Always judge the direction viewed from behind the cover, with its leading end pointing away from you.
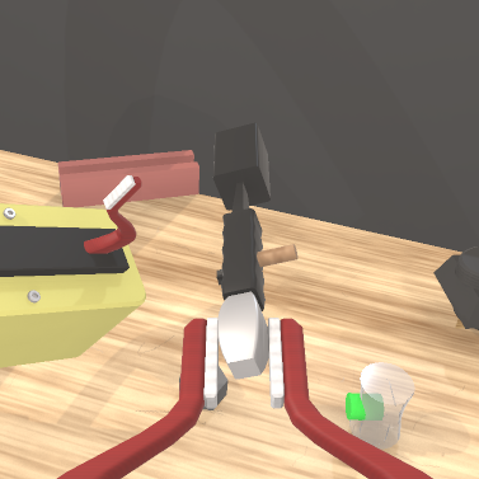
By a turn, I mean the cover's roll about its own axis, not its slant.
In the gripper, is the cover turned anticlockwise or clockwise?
anticlockwise
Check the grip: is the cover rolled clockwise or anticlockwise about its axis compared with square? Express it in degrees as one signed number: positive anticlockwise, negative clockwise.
+17.0
